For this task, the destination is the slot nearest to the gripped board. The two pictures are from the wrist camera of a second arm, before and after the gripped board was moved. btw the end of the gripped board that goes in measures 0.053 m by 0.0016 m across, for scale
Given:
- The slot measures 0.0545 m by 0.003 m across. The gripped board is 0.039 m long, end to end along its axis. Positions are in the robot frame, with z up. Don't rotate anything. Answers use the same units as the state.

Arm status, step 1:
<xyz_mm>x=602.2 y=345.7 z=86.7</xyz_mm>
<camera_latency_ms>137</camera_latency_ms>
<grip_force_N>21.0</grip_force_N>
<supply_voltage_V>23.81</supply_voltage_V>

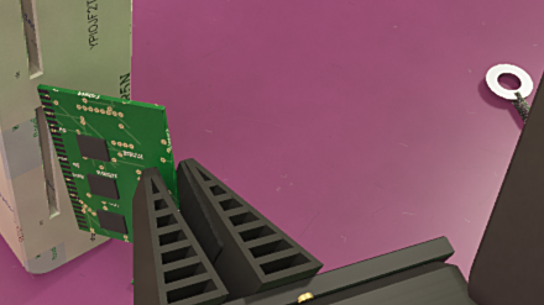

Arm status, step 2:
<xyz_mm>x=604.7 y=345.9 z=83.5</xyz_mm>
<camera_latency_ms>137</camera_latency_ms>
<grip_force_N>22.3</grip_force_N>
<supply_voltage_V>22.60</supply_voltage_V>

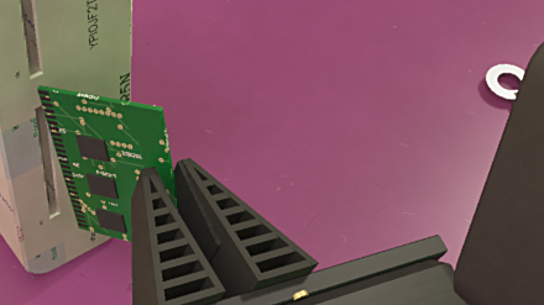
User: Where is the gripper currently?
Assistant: x=604.7 y=345.9 z=83.5
